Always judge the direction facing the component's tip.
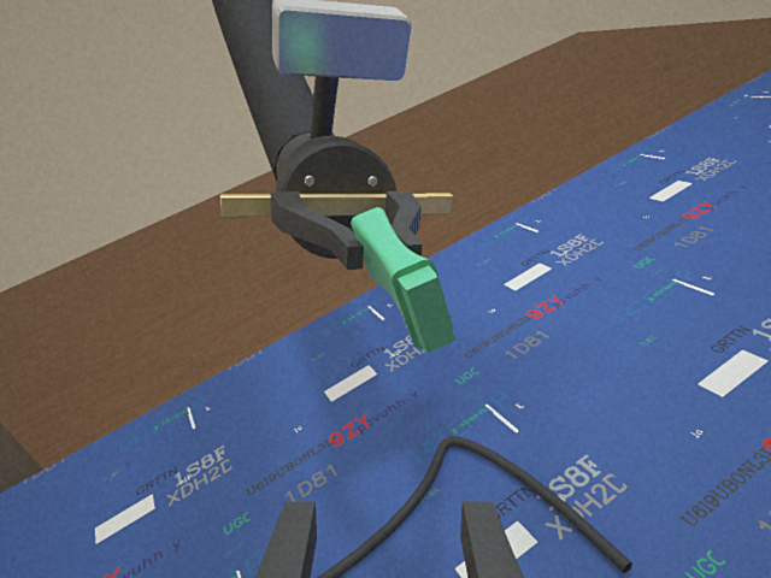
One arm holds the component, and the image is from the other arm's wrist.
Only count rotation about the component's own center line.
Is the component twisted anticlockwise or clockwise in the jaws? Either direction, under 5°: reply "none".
anticlockwise

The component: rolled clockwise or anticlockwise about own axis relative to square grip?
anticlockwise
